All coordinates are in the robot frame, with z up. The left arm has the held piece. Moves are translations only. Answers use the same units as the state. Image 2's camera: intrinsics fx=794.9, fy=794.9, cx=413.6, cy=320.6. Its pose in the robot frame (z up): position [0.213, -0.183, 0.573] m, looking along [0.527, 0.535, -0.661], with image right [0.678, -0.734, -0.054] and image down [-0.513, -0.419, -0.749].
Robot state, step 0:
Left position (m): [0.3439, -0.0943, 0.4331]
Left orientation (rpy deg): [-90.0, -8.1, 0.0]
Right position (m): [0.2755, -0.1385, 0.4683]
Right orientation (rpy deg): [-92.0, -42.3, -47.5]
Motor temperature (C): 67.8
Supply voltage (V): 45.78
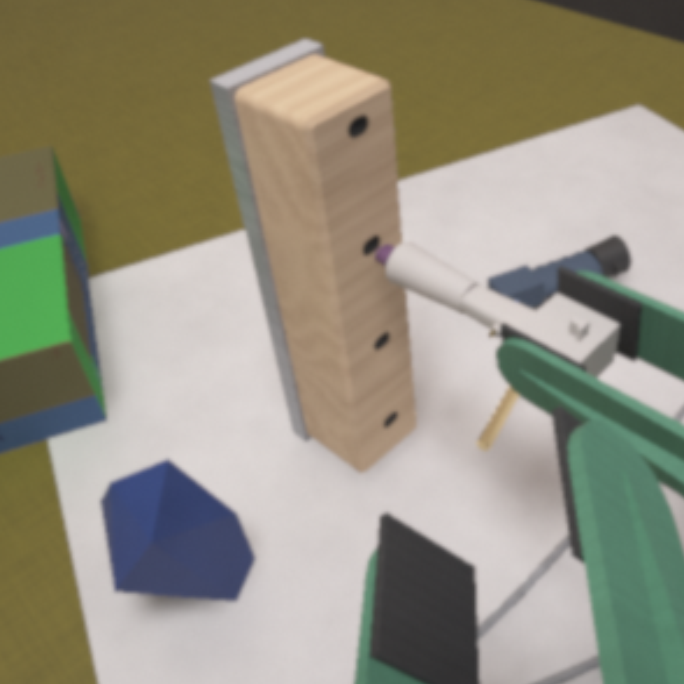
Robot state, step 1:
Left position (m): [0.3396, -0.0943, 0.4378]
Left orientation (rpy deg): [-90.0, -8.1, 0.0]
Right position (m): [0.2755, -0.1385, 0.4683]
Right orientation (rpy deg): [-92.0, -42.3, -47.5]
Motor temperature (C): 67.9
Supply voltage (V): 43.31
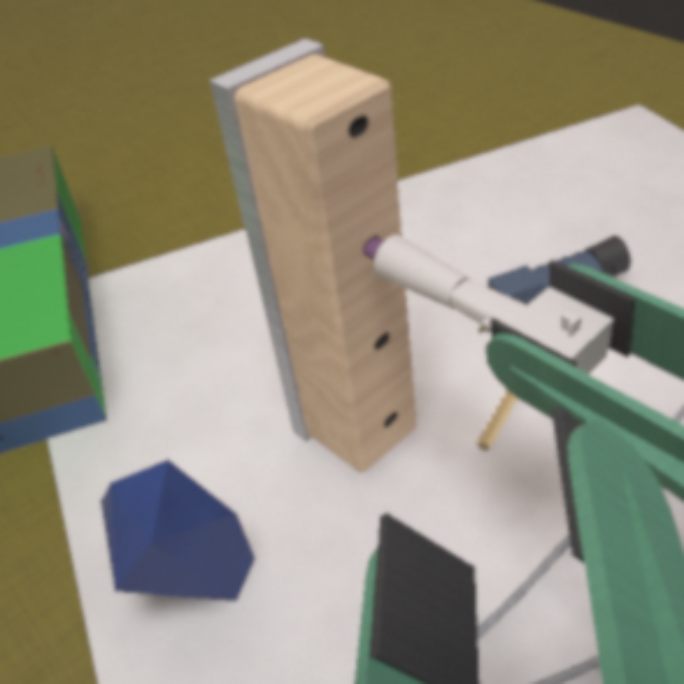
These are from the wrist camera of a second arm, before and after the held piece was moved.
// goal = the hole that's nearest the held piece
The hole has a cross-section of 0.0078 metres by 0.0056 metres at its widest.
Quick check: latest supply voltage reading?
43.31 V
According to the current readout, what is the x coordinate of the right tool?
0.2755 m
